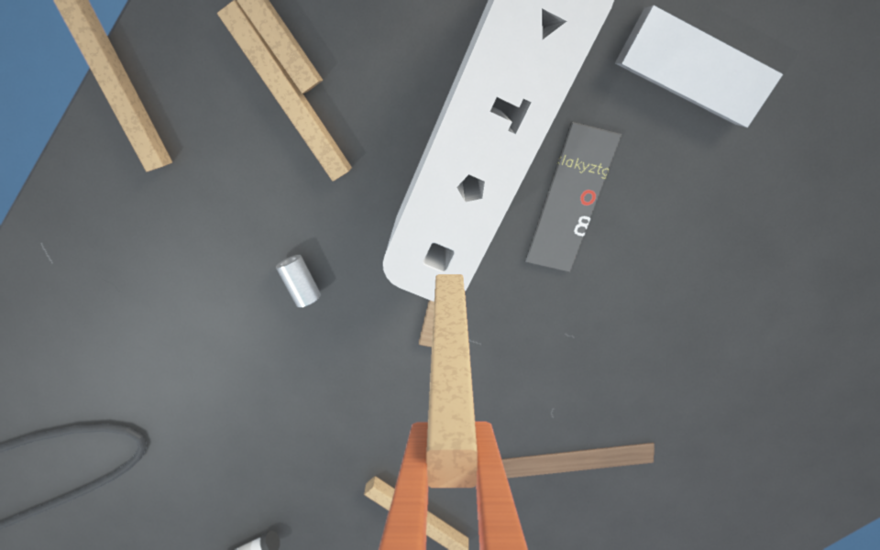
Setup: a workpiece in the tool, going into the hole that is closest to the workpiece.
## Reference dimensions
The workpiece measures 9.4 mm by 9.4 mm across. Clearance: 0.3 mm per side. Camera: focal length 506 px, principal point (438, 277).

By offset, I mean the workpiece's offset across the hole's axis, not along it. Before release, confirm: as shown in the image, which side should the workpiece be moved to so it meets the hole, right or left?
Left

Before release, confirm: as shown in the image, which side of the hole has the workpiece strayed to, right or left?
Right

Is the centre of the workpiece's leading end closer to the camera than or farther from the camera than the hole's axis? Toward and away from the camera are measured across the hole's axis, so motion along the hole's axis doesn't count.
Closer

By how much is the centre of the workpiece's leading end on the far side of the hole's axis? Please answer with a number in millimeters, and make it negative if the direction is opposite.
-3.3

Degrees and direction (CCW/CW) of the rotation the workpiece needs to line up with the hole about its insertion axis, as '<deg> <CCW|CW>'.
25 CW

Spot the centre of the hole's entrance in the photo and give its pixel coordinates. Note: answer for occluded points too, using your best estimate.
(438, 257)

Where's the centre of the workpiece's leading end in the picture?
(449, 286)

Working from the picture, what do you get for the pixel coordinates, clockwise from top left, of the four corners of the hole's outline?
(432, 241), (455, 251), (445, 272), (422, 263)

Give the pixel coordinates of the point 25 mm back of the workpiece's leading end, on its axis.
(450, 323)

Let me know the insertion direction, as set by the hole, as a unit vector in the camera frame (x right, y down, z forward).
[0.01, -0.41, 0.91]

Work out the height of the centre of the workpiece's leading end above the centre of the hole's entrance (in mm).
34.9

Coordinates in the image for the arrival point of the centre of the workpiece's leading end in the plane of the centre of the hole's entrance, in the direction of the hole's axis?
(449, 249)

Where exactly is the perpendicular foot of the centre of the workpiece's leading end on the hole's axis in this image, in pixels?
(437, 295)

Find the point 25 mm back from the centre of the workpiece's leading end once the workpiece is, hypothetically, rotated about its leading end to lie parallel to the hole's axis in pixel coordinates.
(450, 323)
